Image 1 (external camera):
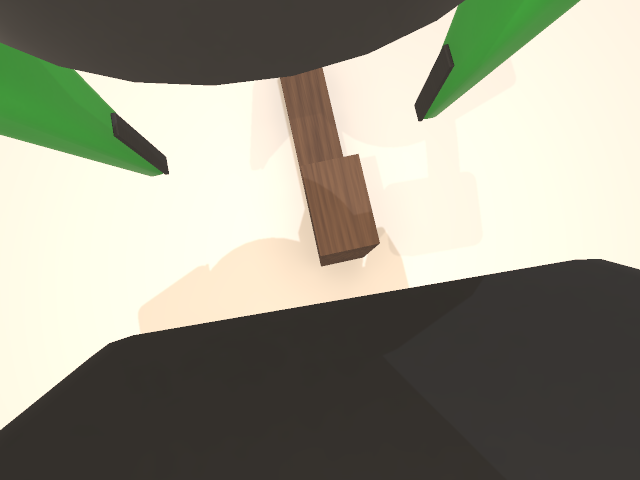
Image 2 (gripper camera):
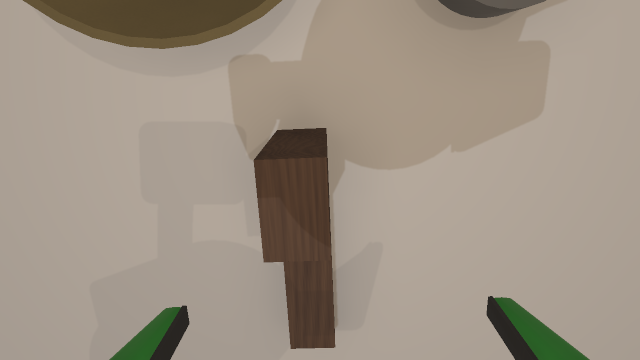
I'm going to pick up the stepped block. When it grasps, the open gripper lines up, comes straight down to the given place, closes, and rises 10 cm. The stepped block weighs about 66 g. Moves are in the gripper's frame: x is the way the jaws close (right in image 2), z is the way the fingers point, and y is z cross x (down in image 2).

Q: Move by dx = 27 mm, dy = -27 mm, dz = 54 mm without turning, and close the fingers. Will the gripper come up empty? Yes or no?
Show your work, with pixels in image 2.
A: Open fingertips: (286, 178) and (504, 169)
Their height above the table: 46 mm
Way in: a finger hits the stepped block at (278, 202).
Answer: Yes

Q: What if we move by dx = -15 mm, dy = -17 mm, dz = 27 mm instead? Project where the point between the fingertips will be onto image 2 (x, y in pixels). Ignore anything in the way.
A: (292, 223)

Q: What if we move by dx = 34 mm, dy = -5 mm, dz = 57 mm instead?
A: (409, 218)

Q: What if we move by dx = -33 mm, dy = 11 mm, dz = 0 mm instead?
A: (232, 341)

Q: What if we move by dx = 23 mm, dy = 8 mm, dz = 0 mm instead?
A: (412, 330)

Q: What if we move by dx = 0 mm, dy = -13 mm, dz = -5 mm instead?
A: (334, 281)

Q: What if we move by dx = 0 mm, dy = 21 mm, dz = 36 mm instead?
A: (335, 301)
